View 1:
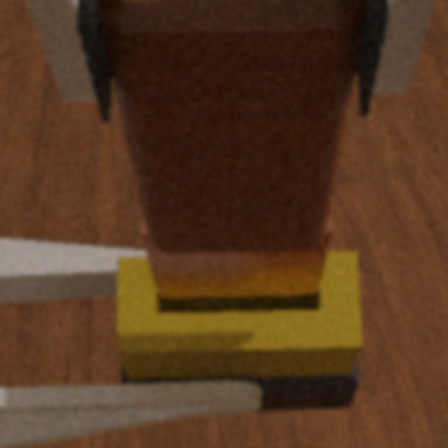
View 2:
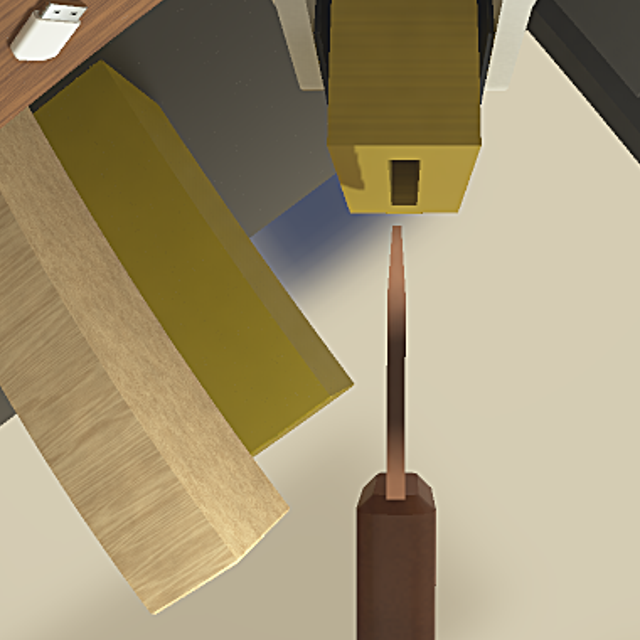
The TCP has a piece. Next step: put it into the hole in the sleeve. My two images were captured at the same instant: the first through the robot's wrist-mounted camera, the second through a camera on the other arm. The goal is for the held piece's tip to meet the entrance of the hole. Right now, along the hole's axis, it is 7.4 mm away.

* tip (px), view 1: (238, 292)
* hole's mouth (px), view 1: (238, 301)
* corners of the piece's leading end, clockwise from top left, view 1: (161, 291), (314, 287), (314, 294), (161, 297)
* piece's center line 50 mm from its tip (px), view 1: (235, 170)
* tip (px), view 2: (397, 241)
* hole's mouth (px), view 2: (404, 185)
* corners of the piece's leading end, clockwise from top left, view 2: (392, 226), (401, 226), (401, 253), (394, 253)
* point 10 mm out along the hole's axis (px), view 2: (404, 261)
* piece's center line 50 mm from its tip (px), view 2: (396, 621)
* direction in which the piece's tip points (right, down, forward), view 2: [0.00, -0.96, 0.27]
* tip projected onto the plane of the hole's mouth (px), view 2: (397, 185)
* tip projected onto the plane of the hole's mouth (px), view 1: (238, 306)
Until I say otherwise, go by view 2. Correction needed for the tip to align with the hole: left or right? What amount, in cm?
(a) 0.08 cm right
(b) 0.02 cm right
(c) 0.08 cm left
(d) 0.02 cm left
a
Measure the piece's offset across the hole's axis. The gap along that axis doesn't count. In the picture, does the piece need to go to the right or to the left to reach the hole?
It needs to go to the right.
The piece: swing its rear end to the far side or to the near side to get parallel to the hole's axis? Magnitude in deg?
near side, 0.1°
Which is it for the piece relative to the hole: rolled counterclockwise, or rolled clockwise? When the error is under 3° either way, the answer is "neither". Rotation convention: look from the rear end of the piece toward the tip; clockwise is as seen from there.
neither
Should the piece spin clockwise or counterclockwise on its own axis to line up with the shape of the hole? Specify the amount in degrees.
0.0°
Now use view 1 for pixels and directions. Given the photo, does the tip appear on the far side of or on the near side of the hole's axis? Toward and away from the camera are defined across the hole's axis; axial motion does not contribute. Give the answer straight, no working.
near side
